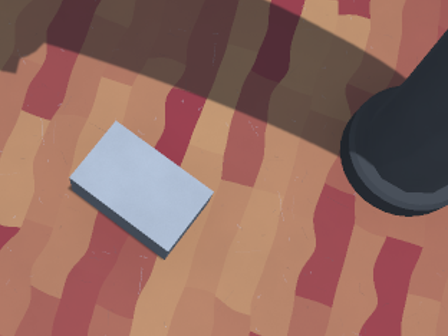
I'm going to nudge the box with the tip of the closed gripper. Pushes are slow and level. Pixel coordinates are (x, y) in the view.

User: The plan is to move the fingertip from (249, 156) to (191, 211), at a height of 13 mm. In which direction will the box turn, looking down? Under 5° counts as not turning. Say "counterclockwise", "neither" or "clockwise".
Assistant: clockwise
